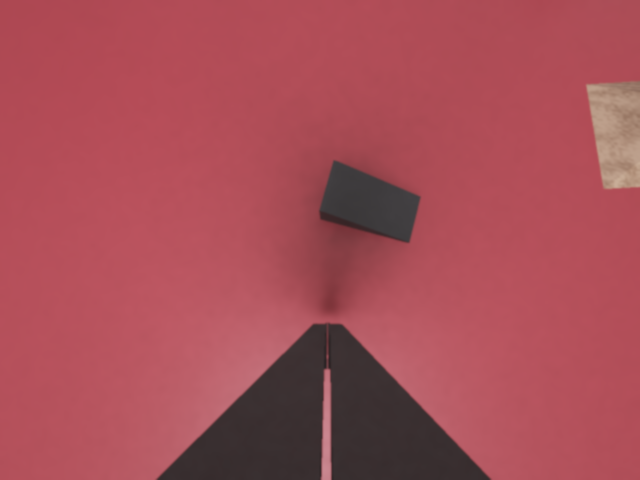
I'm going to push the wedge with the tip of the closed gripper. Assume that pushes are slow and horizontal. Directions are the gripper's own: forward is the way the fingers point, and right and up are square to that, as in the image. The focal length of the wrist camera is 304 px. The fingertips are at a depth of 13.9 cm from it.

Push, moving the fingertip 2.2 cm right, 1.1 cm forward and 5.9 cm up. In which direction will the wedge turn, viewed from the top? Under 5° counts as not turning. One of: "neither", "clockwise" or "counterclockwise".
counterclockwise

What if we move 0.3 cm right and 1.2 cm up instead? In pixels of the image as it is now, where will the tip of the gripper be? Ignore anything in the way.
(335, 302)
